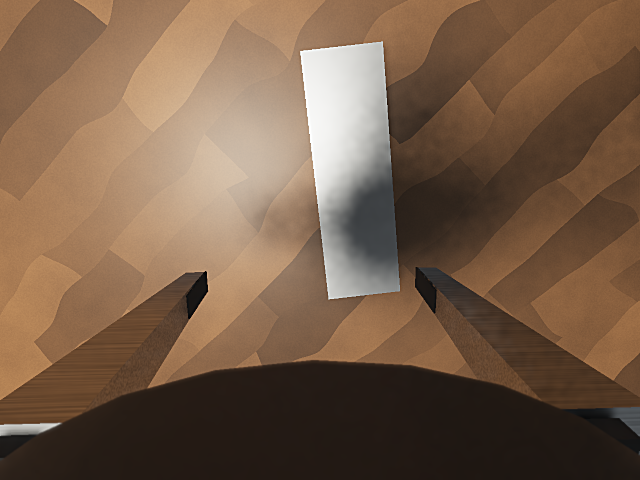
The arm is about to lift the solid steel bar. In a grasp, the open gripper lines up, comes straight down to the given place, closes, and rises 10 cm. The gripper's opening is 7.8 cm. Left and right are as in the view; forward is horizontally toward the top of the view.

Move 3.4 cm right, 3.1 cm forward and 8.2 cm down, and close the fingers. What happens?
It's held firmly, and lifts cleanly.
